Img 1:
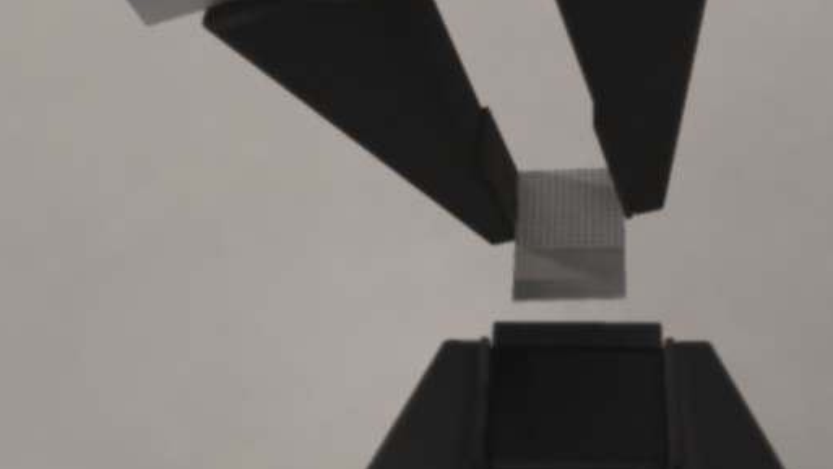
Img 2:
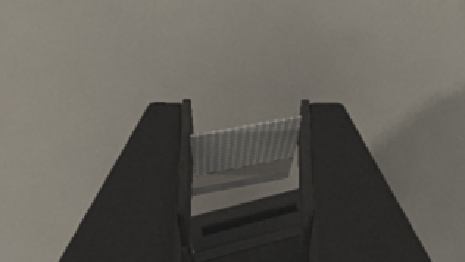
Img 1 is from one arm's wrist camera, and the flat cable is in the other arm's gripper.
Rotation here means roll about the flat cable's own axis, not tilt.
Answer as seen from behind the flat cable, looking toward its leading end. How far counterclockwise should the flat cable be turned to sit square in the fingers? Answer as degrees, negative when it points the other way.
-13
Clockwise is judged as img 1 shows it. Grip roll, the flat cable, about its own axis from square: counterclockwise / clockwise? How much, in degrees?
Clockwise, 13°
